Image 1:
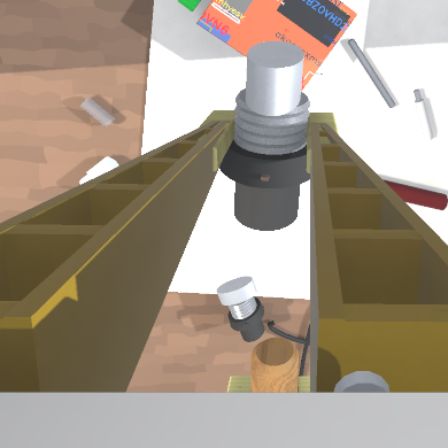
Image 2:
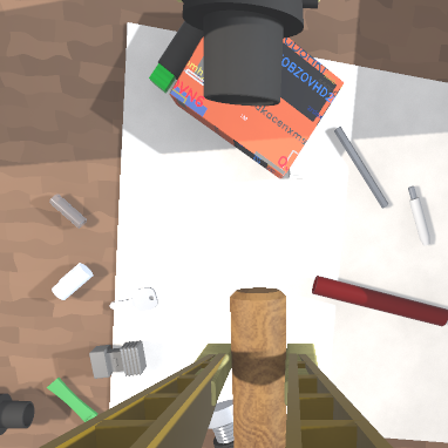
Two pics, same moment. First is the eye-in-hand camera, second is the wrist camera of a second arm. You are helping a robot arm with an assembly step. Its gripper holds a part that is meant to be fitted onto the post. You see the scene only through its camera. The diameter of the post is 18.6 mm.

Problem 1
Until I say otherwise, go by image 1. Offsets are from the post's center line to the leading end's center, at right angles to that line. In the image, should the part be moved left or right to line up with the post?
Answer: Right

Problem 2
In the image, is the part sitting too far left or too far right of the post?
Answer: Left

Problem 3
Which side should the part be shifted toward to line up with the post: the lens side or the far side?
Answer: the lens side

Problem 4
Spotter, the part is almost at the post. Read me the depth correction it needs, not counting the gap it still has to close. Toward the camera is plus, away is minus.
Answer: +2 mm

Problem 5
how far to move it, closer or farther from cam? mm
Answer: closer, 2 mm

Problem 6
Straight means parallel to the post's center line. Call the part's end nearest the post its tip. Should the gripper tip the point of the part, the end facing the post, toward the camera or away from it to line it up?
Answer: Toward the camera

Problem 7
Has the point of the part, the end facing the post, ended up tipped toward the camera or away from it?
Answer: Away from it

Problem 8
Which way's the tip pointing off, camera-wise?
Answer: Away from the camera.

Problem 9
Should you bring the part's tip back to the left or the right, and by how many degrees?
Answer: The right, 3°

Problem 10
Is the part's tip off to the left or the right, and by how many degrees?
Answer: The left, 3°

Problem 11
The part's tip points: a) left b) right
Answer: a
